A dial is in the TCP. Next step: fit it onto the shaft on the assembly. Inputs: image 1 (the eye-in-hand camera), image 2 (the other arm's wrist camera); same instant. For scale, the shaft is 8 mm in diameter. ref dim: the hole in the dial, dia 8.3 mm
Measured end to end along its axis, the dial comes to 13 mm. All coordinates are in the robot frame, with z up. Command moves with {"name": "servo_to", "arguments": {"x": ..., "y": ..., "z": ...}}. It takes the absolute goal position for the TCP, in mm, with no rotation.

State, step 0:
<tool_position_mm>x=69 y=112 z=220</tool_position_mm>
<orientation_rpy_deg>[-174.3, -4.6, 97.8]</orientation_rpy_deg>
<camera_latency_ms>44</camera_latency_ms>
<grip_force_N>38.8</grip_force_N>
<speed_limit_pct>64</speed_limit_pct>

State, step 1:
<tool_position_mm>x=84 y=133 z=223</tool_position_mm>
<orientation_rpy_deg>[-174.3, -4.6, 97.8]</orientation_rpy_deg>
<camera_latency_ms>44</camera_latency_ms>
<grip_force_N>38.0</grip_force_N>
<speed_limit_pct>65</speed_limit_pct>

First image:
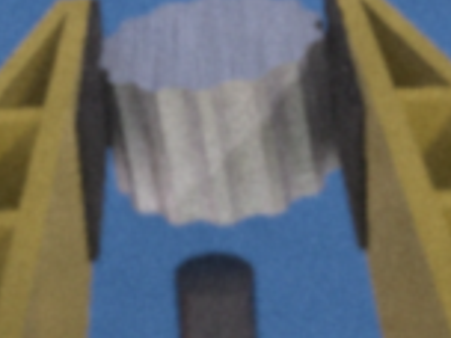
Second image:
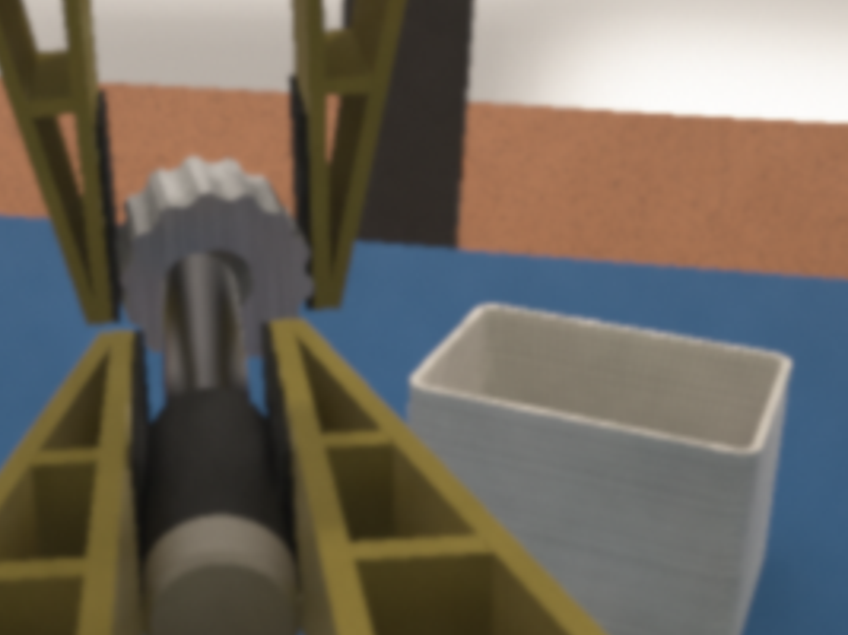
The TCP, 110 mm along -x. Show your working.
Now at x=84 y=133 z=223
Move by x=-110 y=0 z=0
x: 84 - 110 = -26
y: 133 + 0 = 133
z: 223 + 0 = 223
So: {"name": "servo_to", "arguments": {"x": -26, "y": 133, "z": 223}}
